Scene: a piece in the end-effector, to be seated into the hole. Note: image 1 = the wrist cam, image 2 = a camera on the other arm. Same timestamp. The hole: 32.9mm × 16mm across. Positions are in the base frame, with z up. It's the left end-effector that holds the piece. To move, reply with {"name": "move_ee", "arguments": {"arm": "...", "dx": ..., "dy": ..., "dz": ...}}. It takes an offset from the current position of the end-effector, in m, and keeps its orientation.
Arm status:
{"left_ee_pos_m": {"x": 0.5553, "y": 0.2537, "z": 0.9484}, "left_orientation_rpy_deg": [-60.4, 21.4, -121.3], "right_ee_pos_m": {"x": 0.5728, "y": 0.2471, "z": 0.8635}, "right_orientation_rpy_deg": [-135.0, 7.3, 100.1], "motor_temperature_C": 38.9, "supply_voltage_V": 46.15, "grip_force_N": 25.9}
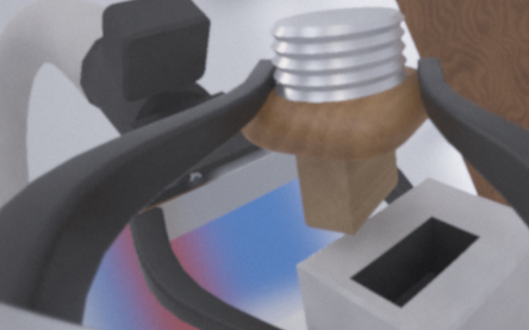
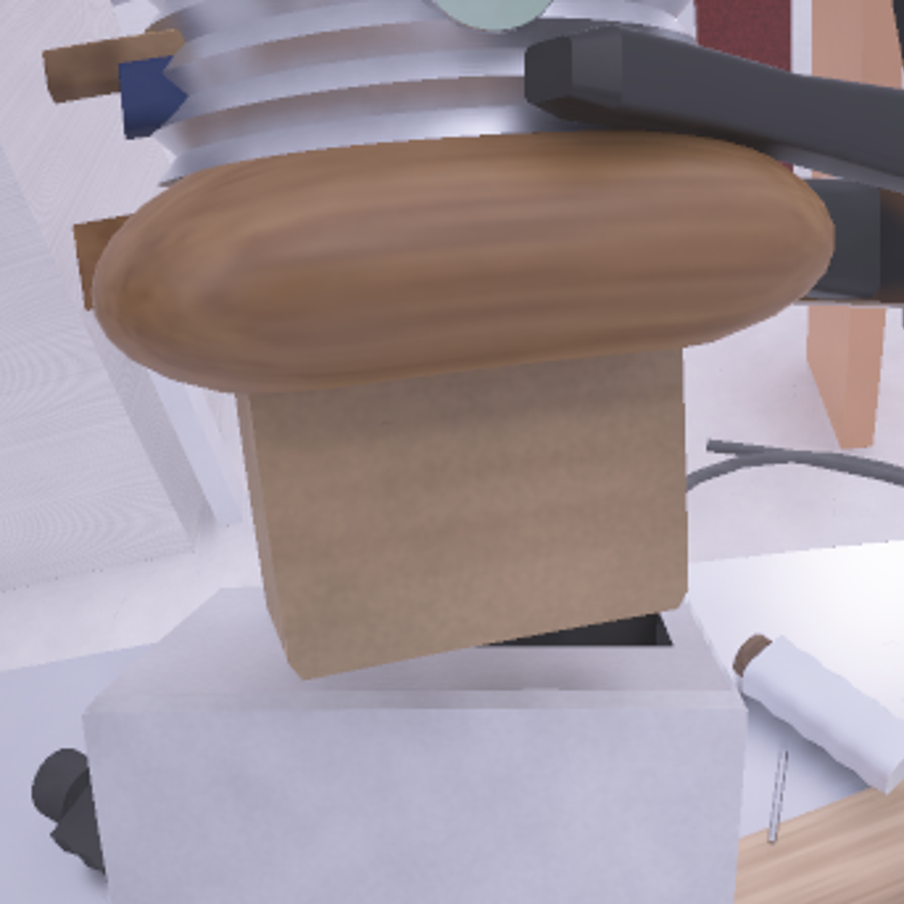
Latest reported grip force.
25.9 N

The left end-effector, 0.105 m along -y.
{"name": "move_ee", "arguments": {"arm": "left", "dx": 0.0000, "dy": -0.1050, "dz": 0.0000}}
